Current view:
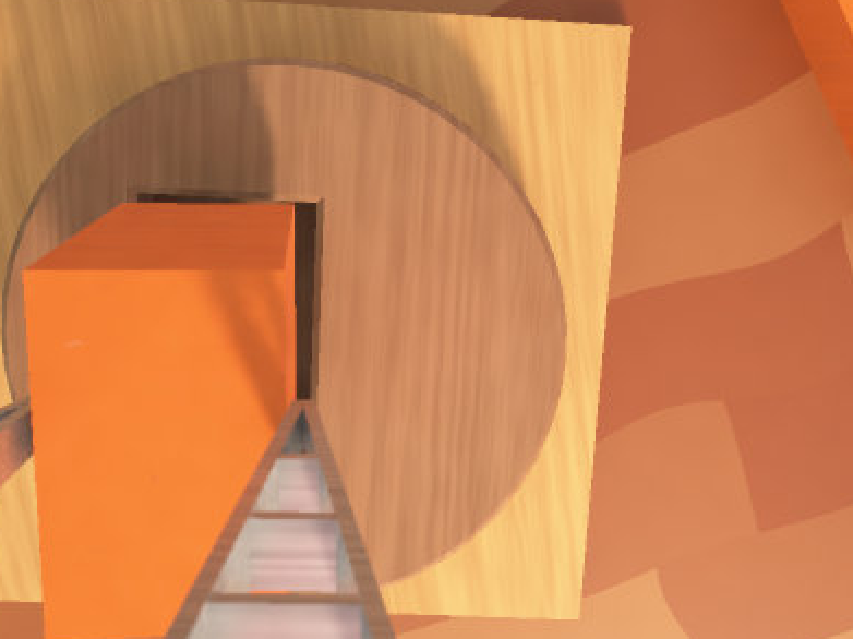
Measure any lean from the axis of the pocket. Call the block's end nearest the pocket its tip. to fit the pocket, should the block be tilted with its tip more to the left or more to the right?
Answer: right
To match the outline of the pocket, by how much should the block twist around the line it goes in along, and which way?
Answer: Clockwise, 2°.
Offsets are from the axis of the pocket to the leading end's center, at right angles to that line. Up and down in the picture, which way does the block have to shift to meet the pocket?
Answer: Down
